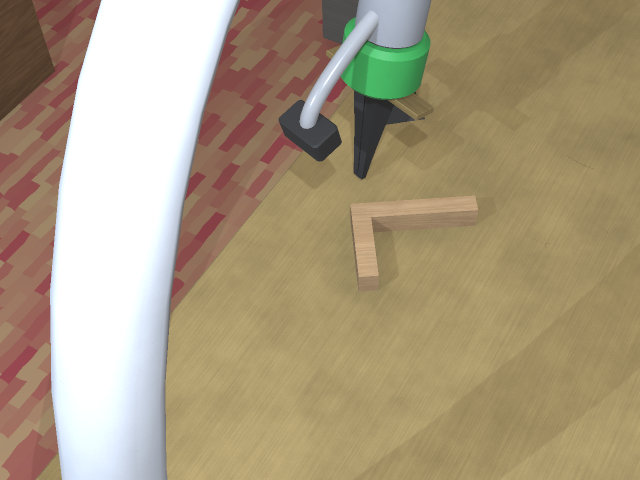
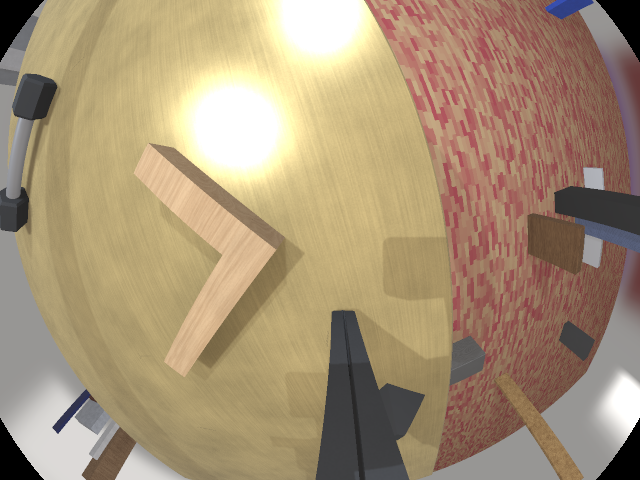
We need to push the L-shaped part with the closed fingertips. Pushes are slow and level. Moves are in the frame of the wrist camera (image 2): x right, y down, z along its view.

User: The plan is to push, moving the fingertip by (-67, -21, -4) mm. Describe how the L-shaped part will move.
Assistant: It slides along with almost no turn.

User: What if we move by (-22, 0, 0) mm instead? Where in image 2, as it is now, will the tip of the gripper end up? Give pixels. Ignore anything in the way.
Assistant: (302, 313)

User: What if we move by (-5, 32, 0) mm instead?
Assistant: (331, 363)
